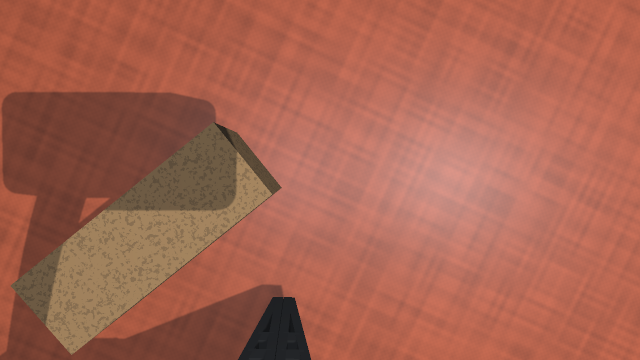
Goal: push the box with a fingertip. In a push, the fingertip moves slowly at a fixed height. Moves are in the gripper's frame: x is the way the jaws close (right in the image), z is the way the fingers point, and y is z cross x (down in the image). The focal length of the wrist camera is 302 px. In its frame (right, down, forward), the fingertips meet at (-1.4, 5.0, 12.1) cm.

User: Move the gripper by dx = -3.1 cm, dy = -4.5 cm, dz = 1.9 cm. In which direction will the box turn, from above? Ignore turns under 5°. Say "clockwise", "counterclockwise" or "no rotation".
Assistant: counterclockwise
